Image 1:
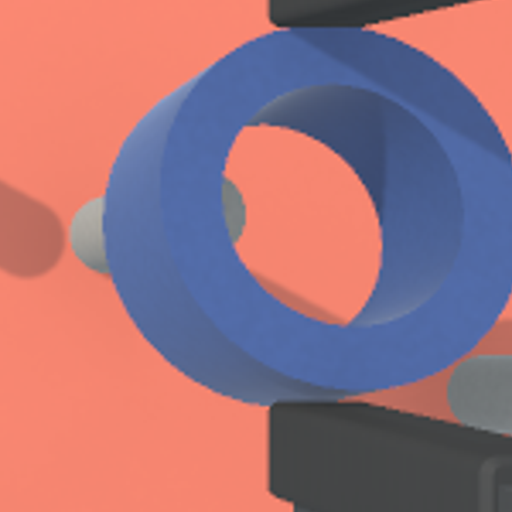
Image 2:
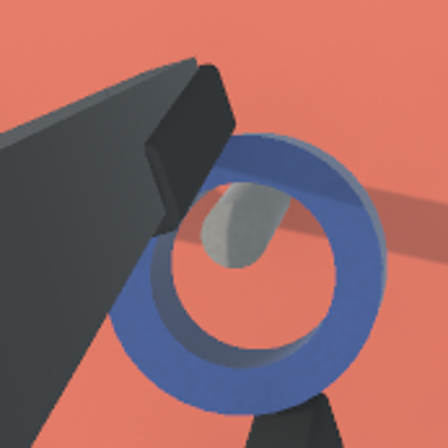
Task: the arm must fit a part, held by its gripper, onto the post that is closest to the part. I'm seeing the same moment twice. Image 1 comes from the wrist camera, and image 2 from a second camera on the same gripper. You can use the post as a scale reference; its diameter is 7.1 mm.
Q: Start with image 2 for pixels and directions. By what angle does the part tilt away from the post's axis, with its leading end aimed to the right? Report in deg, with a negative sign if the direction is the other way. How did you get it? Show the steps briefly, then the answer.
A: Leading end at (257, 263)
10 mm back along its center line: (245, 273)
If it were straight, that would be at (244, 287)
The difference has a component of 0.3 px to the right
At about 10.59 px/mm, that's 0.3 / 10.59 = 0.0 mm
Its tail end leans asin(0.0 / 10) = 0° that way
Answer: 0
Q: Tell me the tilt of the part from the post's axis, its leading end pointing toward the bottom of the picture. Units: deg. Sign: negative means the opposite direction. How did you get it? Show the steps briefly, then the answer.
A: Leading end at (257, 263)
10 mm back along its center line: (245, 273)
If it were straight, that would be at (244, 287)
The difference has a component of 13.2 px toward the top of the picture
At about 10.41 px/mm, that's 13.2 / 10.41 = 1.3 mm
Its tail end leans asin(1.3 / 10) = 7° that way, so its leading end points toward the bottom of the picture
Answer: 7
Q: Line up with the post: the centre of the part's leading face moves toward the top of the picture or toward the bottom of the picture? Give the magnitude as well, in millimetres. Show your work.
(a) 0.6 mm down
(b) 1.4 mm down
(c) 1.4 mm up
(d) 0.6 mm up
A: Leading end at (257, 263), post at (234, 235)
Gap along the axis ≈ 6.6 mm
Pushed straight on, it lands at (265, 248)
Its miss has a component of 13.3 px toward the bottom of the picture
Scale that way ≈ 9.44 px/mm
Offset = 13.3 / 9.44 = 1.4 mm
Answer: c
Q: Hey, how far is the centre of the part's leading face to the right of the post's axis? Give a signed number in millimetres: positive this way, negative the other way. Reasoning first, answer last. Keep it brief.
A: Leading end at (257, 263), post at (234, 235)
Gap along the axis ≈ 6.6 mm
Pushed straight on, it lands at (265, 248)
Its miss has a component of 30.7 px to the right
Scale that way ≈ 9.57 px/mm
Offset = 30.7 / 9.57 = 3.2 mm
Answer: 3.2
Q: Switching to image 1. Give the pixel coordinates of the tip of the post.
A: (202, 213)
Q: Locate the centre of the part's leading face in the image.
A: (270, 235)
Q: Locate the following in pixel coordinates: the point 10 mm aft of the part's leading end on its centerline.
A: (332, 208)
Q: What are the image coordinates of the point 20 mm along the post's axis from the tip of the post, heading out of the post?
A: (310, 188)
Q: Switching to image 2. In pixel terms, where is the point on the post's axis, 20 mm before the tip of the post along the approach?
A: (205, 280)
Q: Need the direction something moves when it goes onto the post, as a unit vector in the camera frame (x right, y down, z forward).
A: [0.00, -0.13, 0.99]
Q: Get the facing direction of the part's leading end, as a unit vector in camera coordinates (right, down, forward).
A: [0.00, 0.00, 1.00]
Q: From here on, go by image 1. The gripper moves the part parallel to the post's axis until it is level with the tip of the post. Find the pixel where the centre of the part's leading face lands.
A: (236, 242)
